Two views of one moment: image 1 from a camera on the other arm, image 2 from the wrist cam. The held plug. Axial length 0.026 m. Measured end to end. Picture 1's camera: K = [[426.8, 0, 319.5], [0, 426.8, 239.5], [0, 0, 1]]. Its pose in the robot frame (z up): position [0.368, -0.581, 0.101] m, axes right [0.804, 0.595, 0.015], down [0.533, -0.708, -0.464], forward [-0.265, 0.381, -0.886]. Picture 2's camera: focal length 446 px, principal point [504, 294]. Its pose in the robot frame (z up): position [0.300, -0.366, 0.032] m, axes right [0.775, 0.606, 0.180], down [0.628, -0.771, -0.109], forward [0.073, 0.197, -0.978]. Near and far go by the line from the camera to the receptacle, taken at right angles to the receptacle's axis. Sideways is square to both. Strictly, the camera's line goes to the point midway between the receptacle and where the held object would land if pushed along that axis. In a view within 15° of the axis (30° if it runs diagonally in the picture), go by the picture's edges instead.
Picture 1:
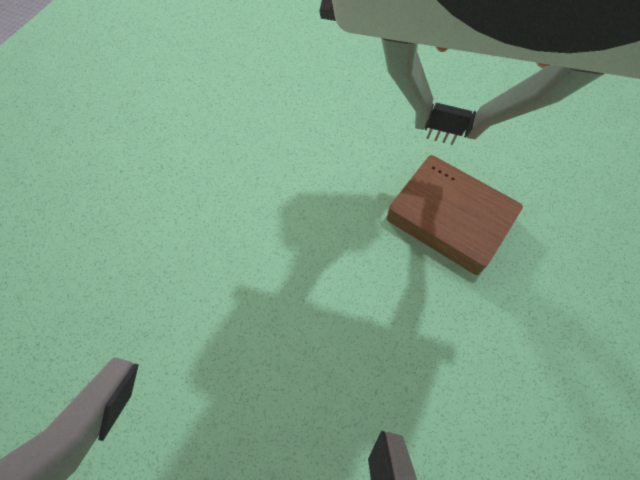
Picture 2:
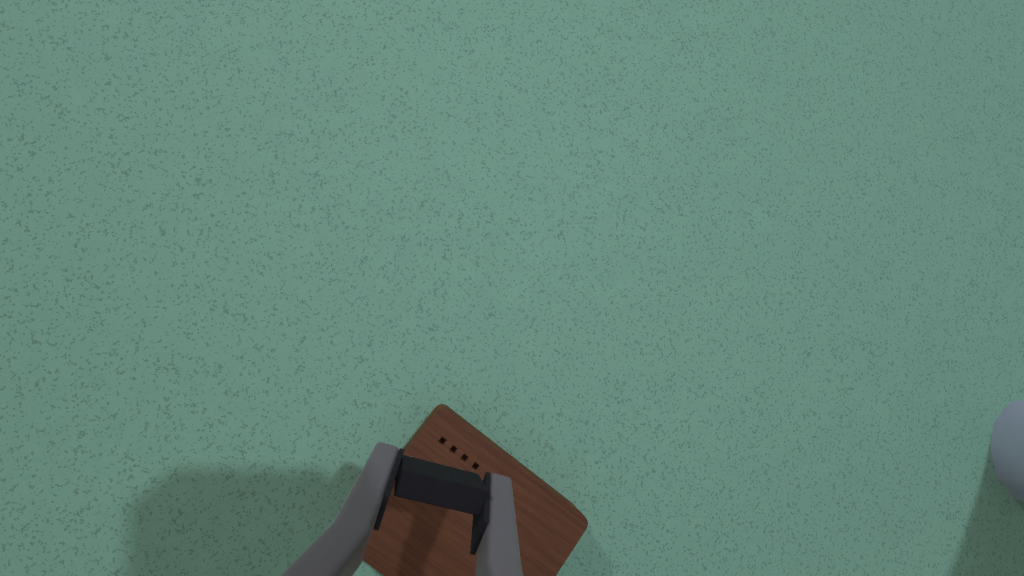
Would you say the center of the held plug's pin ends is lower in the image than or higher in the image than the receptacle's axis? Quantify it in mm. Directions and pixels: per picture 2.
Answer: Higher, 3.9 mm
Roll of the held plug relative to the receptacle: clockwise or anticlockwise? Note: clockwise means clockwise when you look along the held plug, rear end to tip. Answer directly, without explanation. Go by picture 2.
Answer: Anticlockwise
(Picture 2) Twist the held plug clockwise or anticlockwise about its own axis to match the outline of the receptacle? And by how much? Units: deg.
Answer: Clockwise, 21°
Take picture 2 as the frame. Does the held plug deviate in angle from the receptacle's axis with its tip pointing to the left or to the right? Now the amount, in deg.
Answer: Left, 2°
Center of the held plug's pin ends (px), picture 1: [439, 141]
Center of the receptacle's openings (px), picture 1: [443, 173]
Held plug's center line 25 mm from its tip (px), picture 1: [452, 111]
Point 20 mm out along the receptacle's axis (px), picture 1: [451, 154]
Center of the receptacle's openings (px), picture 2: [459, 453]
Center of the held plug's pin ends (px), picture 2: [434, 465]
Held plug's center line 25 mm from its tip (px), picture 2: [441, 491]
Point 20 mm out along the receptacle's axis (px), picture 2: [464, 469]
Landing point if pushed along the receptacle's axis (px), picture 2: [432, 443]
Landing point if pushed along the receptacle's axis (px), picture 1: [428, 169]
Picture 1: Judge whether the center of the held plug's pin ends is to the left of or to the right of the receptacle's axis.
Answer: Left
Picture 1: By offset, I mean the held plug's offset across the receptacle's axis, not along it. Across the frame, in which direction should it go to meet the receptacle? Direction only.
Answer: right
